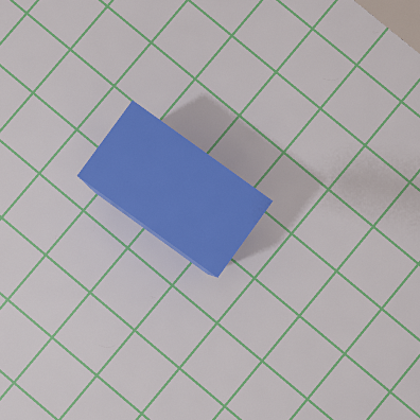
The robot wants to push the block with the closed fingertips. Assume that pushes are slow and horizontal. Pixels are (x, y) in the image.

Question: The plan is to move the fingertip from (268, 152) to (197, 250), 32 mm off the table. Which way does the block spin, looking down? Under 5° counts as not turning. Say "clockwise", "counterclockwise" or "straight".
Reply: clockwise
